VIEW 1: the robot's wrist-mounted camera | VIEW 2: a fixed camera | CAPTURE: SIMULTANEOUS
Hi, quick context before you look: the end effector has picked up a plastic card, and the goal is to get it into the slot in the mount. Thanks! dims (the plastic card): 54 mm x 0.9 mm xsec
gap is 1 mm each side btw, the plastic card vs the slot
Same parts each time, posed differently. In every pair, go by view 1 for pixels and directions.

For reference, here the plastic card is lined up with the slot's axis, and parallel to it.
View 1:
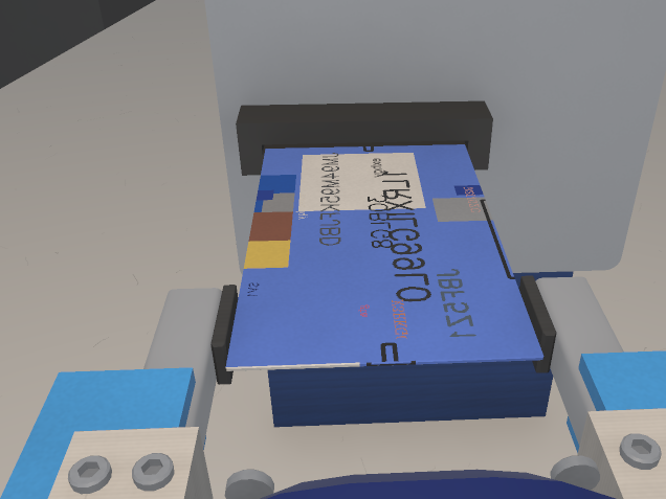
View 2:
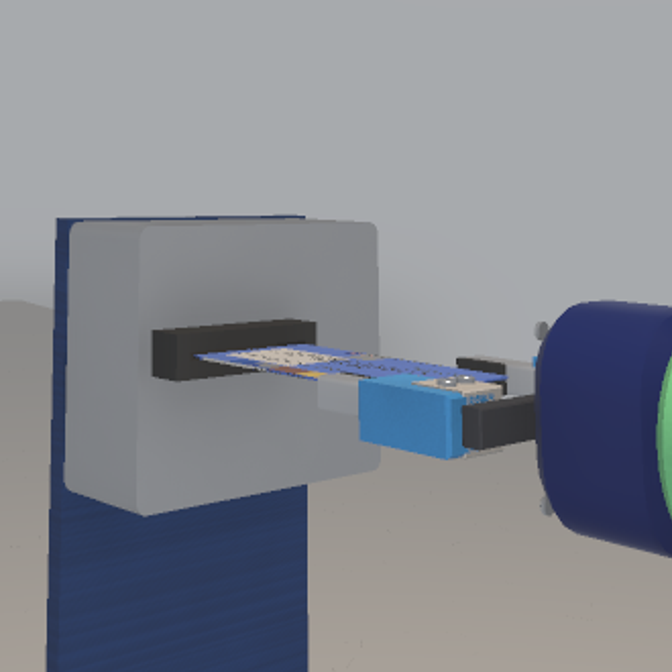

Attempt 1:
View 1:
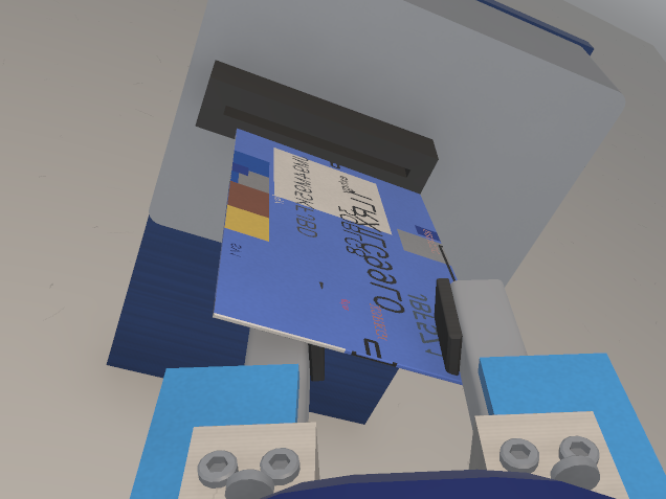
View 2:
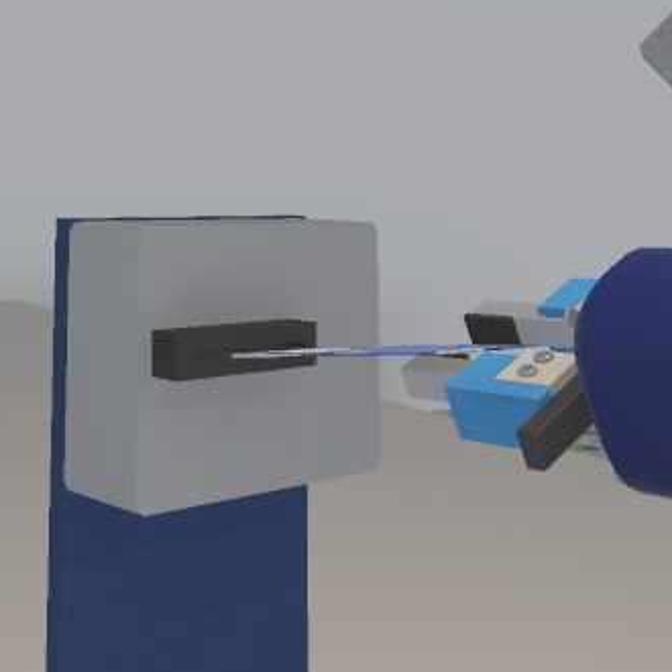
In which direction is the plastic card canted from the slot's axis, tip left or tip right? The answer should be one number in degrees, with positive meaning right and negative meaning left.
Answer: -3

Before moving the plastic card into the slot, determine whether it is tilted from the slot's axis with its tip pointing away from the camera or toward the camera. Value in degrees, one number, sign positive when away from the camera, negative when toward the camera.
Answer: +6

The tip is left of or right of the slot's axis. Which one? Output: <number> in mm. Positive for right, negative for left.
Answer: +3.1

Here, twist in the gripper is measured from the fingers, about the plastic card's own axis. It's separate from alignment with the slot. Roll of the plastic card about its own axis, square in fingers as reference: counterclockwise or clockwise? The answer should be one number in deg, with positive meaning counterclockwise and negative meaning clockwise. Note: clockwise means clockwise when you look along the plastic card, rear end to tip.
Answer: -24

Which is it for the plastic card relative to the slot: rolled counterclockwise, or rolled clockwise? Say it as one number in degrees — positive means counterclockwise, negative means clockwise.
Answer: -1

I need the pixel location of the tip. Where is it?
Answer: [331, 163]

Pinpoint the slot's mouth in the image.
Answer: [320, 143]

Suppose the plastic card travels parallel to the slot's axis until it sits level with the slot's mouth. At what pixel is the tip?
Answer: [331, 144]

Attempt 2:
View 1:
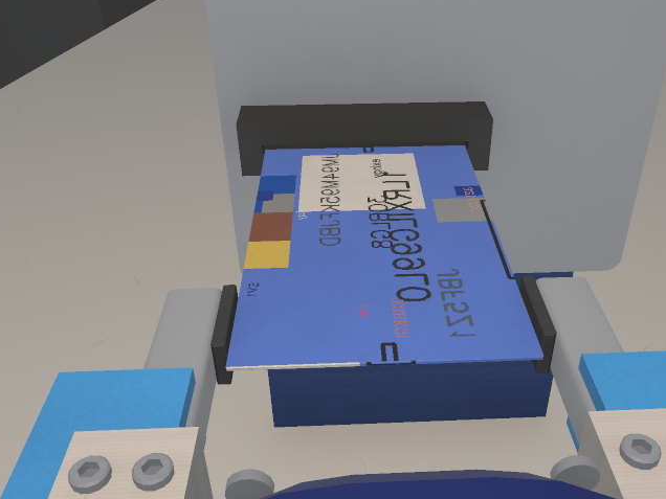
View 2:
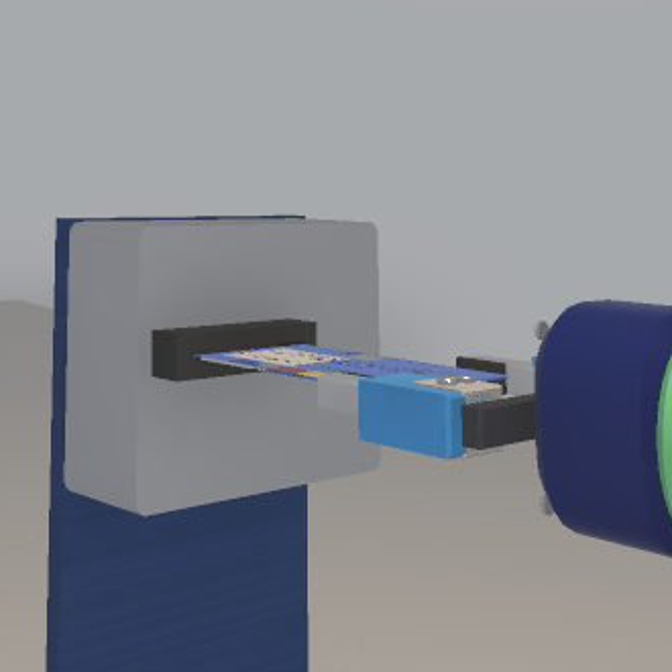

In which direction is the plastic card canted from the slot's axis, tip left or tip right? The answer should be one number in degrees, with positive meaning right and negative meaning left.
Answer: 0

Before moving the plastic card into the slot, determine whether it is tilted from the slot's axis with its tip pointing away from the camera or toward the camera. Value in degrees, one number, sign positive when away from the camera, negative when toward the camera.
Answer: 0

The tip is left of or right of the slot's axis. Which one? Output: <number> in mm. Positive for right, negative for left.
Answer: -0.1

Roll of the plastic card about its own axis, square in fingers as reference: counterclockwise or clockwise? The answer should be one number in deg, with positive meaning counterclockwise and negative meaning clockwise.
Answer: 0

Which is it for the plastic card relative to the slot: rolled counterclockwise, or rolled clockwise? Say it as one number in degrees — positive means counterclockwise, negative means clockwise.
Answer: 0

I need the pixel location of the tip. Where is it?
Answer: [365, 148]

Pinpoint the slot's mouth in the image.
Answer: [366, 148]

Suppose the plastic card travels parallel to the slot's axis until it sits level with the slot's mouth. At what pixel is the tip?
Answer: [365, 148]

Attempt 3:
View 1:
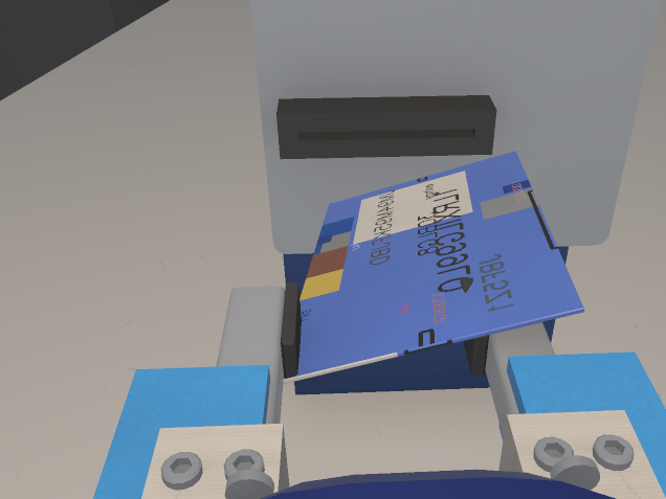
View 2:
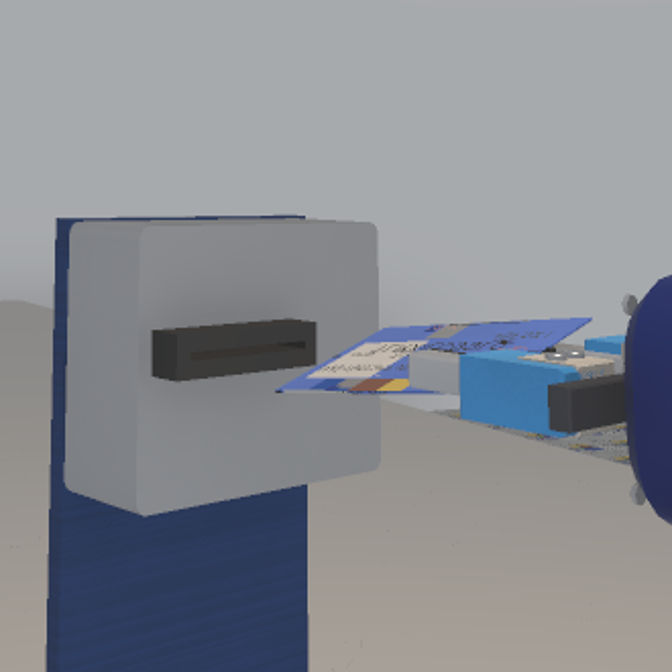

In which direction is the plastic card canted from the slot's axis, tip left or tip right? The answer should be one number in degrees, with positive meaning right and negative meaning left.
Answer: +4

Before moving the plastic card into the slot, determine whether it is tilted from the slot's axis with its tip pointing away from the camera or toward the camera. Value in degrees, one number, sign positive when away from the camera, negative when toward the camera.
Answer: +9

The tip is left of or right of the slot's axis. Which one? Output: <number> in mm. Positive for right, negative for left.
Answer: +7.2

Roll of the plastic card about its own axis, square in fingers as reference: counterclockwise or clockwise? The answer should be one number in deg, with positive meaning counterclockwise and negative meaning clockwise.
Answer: +17

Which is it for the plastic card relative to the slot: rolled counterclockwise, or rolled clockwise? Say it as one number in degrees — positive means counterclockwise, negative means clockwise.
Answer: +18

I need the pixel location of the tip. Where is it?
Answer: [420, 179]

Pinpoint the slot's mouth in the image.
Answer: [387, 134]

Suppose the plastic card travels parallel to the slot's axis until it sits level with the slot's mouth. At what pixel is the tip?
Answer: [410, 133]
